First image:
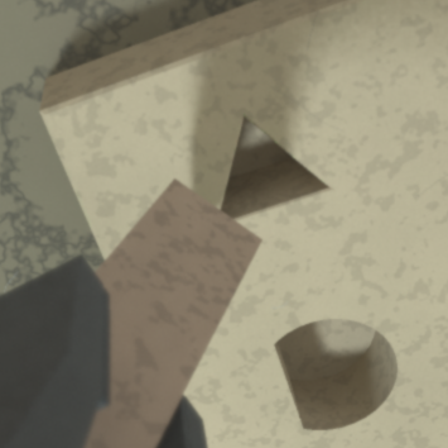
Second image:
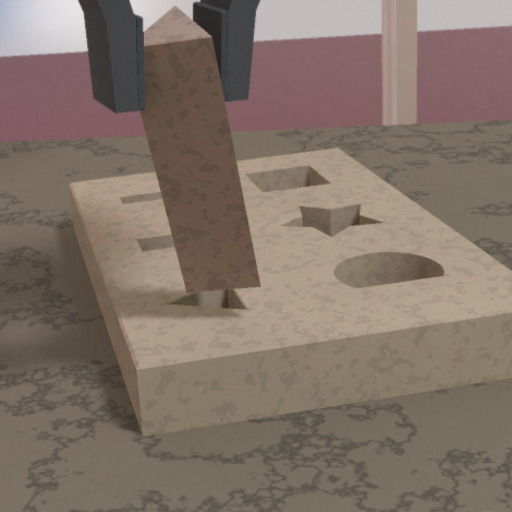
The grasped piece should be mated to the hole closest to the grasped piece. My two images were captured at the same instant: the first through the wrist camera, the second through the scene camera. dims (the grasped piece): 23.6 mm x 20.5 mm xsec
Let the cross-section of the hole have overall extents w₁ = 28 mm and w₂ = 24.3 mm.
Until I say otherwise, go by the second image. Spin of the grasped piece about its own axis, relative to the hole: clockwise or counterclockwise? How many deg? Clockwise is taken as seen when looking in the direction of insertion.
10° counterclockwise

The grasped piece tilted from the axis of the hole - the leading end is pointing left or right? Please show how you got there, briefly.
Leading end at (225, 276)
50 mm back along its center line: (196, 148)
If it were straight, that would be at (215, 122)
The difference has a component of 20.2 px left
At about 3.39 px/mm, that's 20.2 / 3.39 = 6.0 mm
Its tail end leans asin(6.0 / 50) = 7° that way, so its leading end points right
So: Right

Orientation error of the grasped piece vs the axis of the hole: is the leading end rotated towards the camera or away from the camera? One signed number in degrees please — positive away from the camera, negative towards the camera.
19

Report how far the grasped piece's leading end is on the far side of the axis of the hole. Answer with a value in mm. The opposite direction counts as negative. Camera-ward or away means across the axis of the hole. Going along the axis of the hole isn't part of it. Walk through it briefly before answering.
The second image: leading end at (225, 276), hole at (213, 296)
The first image: leading end at (203, 230), hole at (263, 178)
Let g be the gap along the axis, d the offset away from the second image's camera, and s the offset to the right in the second image
s ≈ 4.3 mm
In the second image it looks 6.3 mm out along the axis: 0.92 g + 0.39 d = 6.3
In the first image it looks -16.5 mm across the axis (right is positive): 0.98 d - 0.22 s = -16.5
Solving: g = 13.6 mm, d = -15.9 mm
So: -15.9
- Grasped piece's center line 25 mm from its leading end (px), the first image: (171, 277)
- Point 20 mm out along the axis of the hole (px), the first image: (277, 217)
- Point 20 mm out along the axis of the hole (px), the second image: (209, 241)
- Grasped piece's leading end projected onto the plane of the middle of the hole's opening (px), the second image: (227, 315)
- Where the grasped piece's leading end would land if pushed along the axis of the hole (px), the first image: (198, 203)
